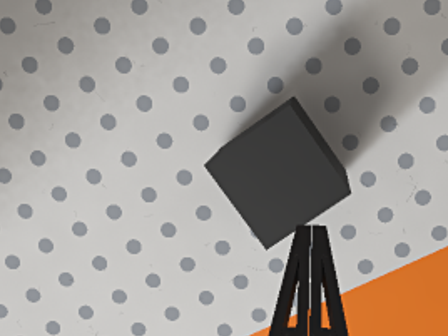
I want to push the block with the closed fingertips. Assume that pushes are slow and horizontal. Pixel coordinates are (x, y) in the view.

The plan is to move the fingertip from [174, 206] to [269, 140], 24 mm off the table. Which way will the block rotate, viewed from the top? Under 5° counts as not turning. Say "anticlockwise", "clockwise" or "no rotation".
clockwise
